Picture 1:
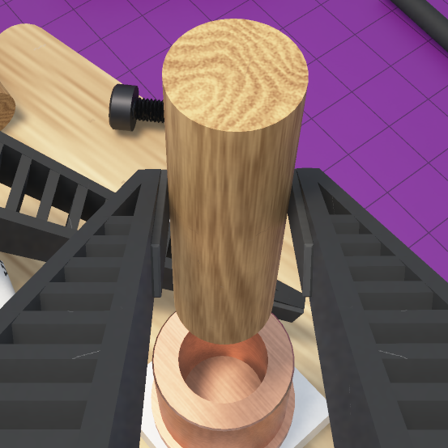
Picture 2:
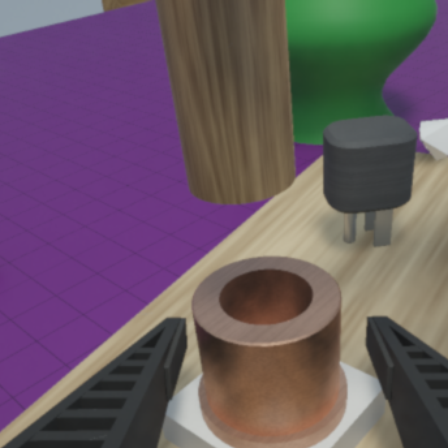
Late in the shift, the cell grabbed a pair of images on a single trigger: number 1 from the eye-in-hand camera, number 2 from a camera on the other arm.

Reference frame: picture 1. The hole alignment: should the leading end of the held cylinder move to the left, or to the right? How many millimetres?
0.0 mm

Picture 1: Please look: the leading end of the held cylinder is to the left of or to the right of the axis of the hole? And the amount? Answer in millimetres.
0.0 mm

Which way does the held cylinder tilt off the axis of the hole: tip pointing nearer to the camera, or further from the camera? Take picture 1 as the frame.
nearer

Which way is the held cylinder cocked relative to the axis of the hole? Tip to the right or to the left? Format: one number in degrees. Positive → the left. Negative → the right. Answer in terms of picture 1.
+1

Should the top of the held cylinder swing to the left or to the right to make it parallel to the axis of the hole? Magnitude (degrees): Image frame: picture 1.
left, 1°

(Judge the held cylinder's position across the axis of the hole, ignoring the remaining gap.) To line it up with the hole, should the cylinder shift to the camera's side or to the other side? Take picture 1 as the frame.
the camera's side

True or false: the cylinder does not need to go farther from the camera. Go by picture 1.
True

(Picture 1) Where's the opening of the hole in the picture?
(223, 358)

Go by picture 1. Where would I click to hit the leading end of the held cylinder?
(223, 297)

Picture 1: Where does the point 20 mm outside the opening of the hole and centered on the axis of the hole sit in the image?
(223, 326)

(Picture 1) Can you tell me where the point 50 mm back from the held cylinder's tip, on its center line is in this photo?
(230, 166)

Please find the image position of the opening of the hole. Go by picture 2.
(265, 295)

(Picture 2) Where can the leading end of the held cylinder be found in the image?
(242, 179)

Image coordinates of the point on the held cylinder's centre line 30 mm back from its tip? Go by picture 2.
(221, 10)

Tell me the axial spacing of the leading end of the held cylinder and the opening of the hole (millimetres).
28.3 mm

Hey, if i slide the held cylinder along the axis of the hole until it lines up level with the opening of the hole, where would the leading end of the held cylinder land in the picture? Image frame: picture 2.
(252, 297)

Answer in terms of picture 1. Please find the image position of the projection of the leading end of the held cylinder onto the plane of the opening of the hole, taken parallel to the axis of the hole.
(223, 346)

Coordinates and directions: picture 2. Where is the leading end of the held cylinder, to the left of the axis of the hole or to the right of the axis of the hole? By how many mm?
left, 3.0 mm

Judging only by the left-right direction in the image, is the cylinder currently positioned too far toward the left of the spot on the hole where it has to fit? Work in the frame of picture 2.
Yes

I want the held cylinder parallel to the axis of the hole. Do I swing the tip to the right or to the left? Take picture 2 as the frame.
left

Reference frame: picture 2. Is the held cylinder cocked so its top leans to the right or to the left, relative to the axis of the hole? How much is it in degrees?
left, 2°

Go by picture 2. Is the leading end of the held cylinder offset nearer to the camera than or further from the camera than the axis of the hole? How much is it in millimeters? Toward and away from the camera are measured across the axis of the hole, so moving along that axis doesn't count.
nearer, 0.3 mm

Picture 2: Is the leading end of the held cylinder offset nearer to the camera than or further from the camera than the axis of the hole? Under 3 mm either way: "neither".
neither
